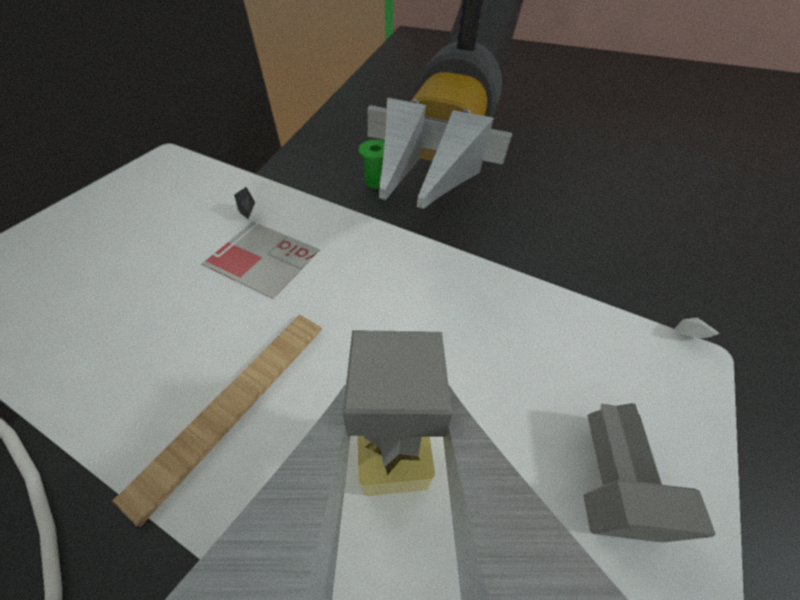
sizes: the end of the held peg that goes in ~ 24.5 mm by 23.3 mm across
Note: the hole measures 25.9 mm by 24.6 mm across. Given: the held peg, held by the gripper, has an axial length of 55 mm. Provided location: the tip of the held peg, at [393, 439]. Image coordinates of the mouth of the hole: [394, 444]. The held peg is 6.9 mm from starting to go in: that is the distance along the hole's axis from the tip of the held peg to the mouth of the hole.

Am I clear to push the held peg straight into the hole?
No. Swing the held peg's tail end 8° towards the camera, pivoting on its tip. Roll it 5° counterclockwise, as seen from its tail end. Then push it straight in.
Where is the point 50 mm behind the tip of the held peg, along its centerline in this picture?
[397, 374]
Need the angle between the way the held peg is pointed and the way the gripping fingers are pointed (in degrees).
72°
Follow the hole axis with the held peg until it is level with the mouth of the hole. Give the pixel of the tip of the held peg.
[393, 444]
